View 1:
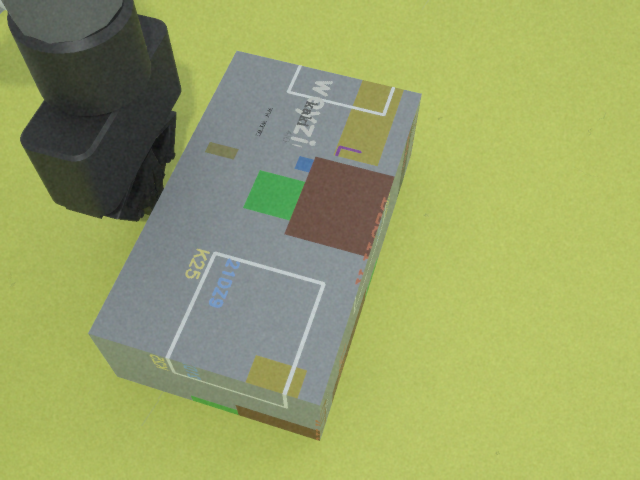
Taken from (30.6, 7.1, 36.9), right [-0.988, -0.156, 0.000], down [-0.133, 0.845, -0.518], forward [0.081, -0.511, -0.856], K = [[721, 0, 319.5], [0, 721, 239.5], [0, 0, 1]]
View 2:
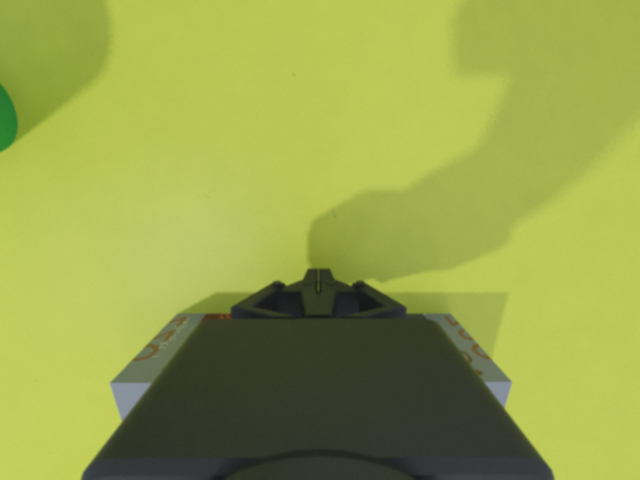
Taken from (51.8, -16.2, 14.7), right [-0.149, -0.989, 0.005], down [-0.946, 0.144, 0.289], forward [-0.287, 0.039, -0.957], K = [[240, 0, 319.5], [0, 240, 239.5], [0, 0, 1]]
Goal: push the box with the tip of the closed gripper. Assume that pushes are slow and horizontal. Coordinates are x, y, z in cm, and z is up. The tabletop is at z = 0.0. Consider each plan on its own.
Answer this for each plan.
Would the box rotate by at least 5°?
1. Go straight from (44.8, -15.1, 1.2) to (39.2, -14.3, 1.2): No
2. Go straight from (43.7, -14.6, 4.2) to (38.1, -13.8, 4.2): No
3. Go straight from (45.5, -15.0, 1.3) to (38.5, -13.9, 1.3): No
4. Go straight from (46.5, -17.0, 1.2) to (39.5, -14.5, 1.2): No
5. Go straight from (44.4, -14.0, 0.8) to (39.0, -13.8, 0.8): No
